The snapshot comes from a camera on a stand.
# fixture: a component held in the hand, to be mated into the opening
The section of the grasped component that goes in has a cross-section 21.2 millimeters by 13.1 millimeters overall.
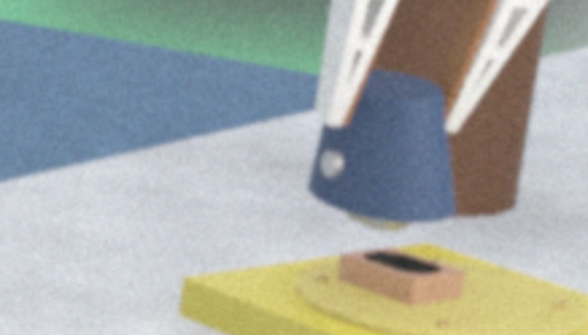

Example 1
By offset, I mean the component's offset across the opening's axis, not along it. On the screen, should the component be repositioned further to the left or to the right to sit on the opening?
It should be repositioned further to the right.
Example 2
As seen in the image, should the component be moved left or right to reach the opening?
Right
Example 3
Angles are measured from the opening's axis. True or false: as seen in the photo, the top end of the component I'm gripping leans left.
True
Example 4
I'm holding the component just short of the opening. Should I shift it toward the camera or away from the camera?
I should shift it away from the camera.
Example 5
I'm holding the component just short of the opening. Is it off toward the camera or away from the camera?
It's off toward the camera.
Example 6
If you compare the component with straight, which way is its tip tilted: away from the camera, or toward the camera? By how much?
Away from the camera, 4.3 degrees
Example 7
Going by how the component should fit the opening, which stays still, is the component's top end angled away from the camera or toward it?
The top end is angled 4.3 degrees toward the camera.
